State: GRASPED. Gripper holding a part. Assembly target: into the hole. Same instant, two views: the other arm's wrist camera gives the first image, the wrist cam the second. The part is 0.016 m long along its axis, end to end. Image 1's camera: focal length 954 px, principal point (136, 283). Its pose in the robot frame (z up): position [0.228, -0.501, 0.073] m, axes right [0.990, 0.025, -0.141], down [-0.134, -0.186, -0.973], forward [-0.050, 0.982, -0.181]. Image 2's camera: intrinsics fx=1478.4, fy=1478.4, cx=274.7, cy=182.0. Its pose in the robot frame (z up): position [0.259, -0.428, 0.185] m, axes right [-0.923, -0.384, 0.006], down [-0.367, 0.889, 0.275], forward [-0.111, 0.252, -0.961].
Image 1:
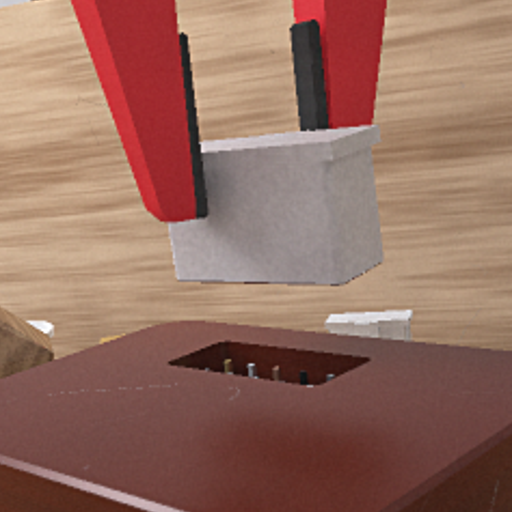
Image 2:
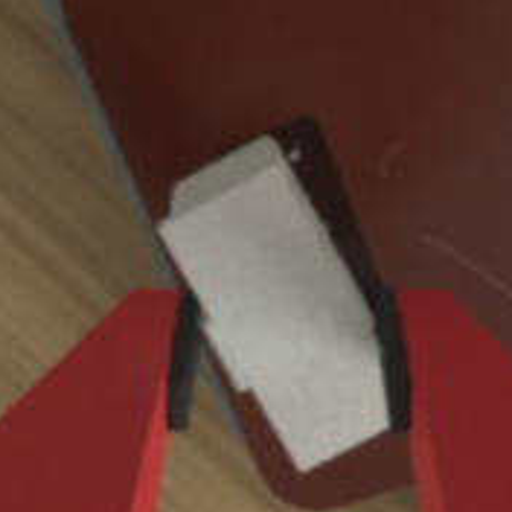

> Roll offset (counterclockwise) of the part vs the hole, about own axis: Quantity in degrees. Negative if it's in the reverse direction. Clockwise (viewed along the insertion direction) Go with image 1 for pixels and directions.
+7.0

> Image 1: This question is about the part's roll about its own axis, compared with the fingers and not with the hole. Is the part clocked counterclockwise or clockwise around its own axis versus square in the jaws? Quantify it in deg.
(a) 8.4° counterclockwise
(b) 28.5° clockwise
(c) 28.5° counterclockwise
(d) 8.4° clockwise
c

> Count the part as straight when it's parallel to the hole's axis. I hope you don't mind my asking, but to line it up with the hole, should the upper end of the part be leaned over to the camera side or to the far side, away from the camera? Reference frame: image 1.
Far side

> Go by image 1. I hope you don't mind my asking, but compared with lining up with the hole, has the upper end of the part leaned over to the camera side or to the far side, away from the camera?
Camera side

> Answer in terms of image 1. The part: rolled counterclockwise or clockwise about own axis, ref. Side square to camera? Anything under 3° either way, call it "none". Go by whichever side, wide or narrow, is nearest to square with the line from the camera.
Clockwise

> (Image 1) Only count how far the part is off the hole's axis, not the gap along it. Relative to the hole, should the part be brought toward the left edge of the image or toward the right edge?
It should be brought toward the left edge.

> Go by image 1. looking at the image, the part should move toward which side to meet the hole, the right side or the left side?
the left side

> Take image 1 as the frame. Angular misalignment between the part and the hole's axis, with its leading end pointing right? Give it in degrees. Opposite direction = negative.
+1.3
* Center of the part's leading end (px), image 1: (277, 272)
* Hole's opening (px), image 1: (264, 361)
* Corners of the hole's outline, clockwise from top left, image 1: (162, 364), (222, 340), (375, 358), (316, 387)
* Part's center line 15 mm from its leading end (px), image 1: (260, 151)
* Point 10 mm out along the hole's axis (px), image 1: (255, 283)
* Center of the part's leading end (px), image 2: (280, 266)
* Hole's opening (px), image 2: (304, 240)
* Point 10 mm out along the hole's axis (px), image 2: (307, 272)
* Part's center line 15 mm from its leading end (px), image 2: (288, 318)
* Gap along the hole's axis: 11.1 mm
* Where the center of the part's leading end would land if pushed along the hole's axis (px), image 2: (279, 230)
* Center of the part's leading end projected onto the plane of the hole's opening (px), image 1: (287, 358)

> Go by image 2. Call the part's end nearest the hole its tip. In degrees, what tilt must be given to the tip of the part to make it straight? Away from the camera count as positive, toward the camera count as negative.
-1.6°

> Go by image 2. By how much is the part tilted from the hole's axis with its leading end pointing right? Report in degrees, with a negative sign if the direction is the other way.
-2.4
